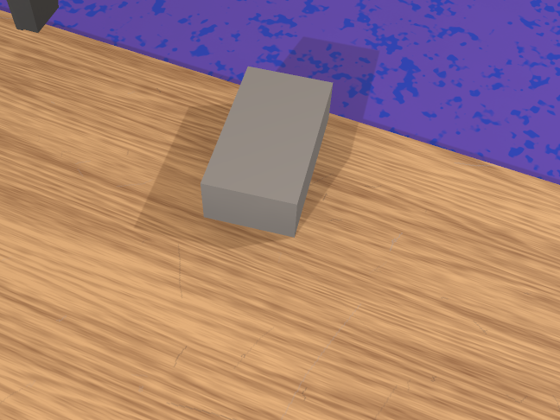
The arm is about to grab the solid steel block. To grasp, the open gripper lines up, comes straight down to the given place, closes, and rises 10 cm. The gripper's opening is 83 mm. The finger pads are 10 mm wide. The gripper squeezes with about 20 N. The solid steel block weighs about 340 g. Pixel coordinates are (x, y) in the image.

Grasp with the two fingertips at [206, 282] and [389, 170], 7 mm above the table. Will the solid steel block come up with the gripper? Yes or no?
No
